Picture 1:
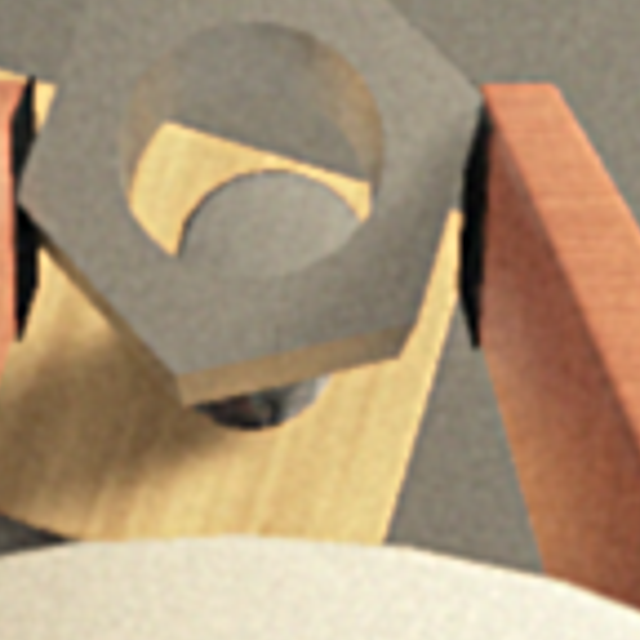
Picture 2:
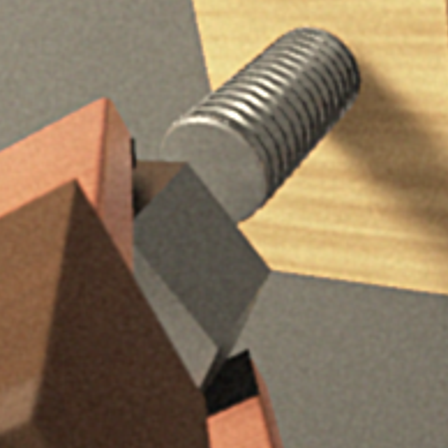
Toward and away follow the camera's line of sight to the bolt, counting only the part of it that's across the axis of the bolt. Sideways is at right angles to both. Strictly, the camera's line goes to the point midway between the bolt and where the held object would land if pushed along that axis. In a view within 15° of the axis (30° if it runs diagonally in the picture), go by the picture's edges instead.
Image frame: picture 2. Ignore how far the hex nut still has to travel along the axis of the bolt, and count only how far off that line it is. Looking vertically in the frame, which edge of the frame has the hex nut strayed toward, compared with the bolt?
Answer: The bottom edge
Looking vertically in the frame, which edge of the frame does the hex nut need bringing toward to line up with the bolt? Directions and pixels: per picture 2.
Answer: The top edge
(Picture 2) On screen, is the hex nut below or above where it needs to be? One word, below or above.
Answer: below
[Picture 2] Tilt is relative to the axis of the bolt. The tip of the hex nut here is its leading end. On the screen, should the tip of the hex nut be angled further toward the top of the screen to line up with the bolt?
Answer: No
